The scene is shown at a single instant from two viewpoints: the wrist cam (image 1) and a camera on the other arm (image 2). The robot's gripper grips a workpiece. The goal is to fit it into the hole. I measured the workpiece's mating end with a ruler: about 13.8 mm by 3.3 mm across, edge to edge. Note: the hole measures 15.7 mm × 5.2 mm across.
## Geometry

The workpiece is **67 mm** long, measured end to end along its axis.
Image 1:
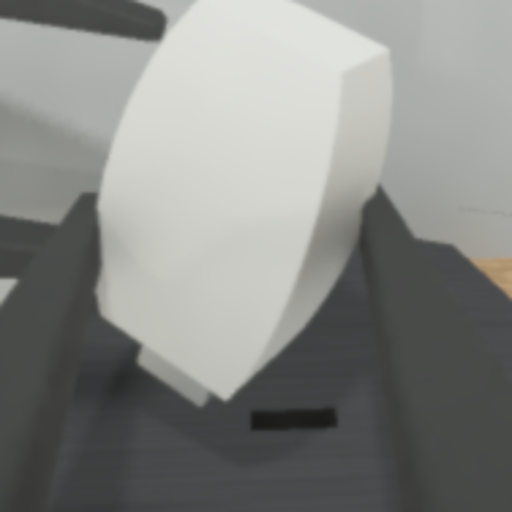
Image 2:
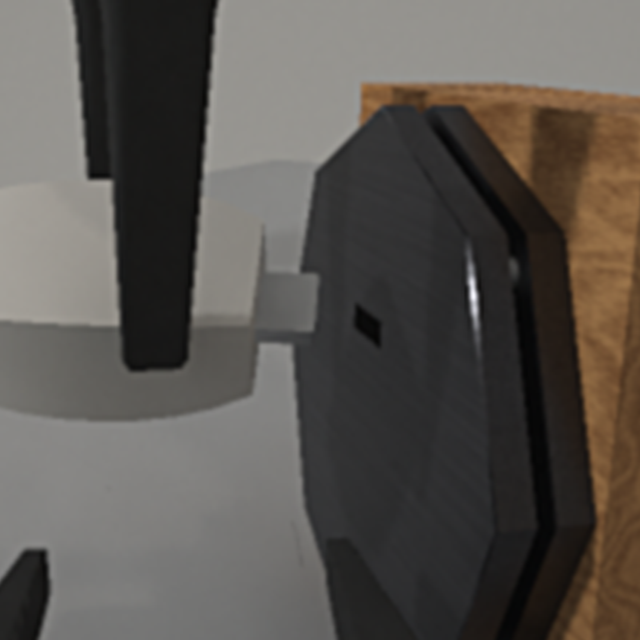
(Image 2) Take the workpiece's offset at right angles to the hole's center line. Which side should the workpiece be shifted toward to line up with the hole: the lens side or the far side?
the far side
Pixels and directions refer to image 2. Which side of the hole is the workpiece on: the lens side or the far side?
the lens side
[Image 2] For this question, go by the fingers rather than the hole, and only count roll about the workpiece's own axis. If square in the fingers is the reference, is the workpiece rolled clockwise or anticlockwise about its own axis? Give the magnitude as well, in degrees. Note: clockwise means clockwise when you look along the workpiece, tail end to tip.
clockwise, 31.1°
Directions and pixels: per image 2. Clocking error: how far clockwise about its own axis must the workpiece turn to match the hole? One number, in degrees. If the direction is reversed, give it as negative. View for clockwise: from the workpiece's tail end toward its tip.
-31.0
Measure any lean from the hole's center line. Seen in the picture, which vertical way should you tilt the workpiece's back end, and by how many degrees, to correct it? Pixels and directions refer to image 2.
Down, 5.3°
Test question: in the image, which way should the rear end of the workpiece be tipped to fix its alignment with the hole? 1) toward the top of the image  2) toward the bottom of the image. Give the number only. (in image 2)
2
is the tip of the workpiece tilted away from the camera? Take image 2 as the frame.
no
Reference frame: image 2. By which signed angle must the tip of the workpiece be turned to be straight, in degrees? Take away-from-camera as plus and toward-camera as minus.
+18.1°
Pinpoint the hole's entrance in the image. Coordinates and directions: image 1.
(293, 419)
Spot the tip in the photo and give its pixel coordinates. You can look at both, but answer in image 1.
(174, 380)
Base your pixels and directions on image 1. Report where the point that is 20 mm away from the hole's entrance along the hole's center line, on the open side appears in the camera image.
(290, 325)
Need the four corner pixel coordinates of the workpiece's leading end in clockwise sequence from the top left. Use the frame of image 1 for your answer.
(138, 363), (149, 355), (210, 398), (200, 407)
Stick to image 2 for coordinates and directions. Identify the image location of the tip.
(316, 309)
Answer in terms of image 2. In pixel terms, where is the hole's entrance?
(367, 324)
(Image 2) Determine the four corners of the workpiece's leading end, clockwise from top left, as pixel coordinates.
(318, 275), (318, 288), (313, 343), (314, 330)
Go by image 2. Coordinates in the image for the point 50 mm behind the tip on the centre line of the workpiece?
(27, 294)
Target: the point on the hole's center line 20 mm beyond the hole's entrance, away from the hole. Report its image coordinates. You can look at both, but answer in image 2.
(265, 329)
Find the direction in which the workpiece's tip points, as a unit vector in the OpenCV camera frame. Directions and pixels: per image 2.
[0.99, 0.05, -0.11]
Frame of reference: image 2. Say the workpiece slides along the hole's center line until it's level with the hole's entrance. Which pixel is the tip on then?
(407, 305)
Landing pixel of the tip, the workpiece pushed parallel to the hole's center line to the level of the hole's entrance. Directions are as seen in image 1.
(179, 459)
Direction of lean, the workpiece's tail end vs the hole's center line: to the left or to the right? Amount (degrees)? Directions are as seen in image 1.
right, 18.8°
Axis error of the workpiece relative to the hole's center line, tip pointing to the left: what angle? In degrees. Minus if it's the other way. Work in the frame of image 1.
18.8
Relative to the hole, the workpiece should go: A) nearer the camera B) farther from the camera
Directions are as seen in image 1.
B
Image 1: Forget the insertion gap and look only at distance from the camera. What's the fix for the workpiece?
Move it away from the camera.
